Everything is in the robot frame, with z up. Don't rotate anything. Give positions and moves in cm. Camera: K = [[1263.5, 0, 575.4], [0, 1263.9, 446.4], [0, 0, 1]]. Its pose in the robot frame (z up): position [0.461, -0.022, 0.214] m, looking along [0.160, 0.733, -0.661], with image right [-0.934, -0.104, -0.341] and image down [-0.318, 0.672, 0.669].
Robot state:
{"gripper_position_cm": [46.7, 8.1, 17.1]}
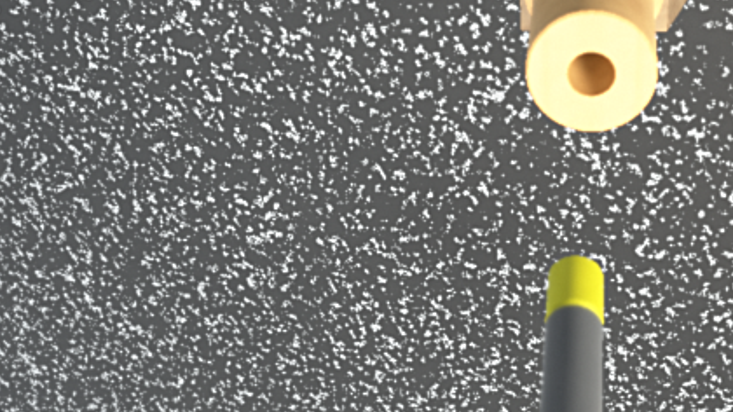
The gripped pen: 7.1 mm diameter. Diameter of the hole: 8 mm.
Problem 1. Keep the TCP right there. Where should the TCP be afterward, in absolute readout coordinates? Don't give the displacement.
[46.7, 8.1, 17.1]
